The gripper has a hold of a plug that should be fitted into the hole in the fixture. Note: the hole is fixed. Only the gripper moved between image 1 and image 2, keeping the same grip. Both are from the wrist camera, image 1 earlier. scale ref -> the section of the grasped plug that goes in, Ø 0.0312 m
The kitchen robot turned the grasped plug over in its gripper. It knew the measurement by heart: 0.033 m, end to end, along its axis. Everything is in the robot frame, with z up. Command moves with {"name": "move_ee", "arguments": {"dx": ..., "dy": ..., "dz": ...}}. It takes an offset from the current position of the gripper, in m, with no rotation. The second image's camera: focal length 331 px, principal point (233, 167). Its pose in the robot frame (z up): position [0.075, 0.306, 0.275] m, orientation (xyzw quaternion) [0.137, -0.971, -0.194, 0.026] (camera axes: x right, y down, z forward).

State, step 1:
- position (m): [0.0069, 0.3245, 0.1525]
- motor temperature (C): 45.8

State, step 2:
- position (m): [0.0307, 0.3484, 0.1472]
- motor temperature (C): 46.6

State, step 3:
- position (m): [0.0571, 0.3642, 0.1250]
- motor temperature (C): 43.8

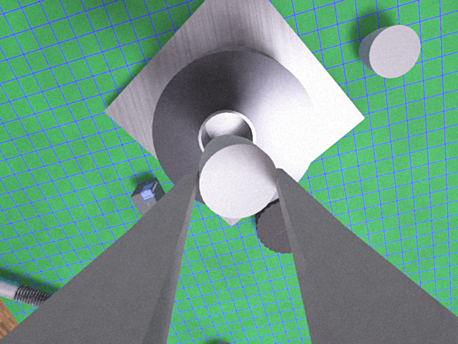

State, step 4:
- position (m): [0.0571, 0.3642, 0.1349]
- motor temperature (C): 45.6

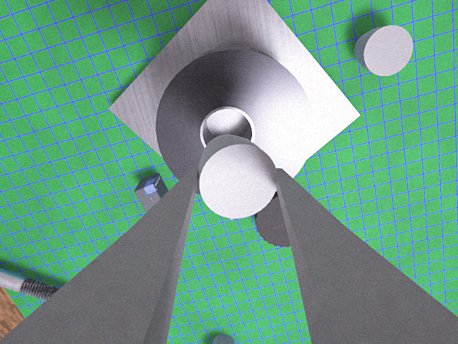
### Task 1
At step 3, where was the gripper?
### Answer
[0.0571, 0.3642, 0.1250]
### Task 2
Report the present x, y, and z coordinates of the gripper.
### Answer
[0.0571, 0.3642, 0.1349]
